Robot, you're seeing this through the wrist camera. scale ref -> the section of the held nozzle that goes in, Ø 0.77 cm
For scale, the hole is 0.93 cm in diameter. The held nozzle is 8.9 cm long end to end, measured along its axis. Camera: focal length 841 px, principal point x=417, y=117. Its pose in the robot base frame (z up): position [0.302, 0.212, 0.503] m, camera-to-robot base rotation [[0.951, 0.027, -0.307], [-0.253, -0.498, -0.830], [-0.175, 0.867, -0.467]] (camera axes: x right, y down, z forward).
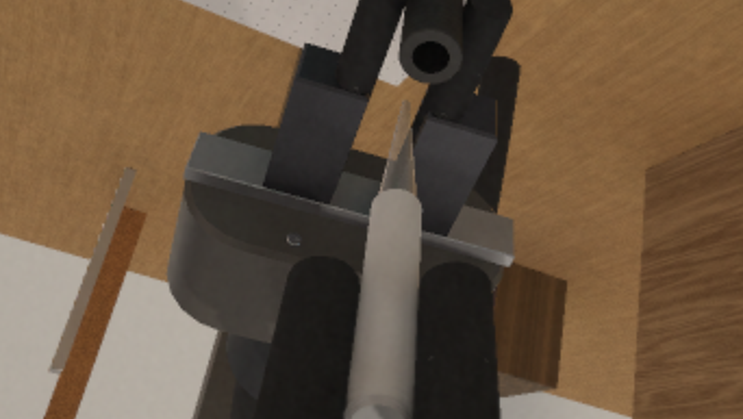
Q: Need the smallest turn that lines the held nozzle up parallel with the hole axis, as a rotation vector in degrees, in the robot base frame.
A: [3, -2, 0]
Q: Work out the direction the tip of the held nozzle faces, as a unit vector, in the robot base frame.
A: [-0.25, -0.46, -0.85]
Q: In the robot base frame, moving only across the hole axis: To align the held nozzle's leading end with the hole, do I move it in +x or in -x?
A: +x
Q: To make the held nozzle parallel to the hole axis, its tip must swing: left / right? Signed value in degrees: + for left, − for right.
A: -1
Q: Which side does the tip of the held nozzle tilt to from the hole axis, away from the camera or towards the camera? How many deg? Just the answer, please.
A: away, 3 degrees
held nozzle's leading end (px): x=405, y=102
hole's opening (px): x=430, y=57
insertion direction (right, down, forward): [0.05, -0.56, 0.83]
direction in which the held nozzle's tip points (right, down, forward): [0.03, -0.51, 0.86]
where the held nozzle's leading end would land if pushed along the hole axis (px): x=410, y=58
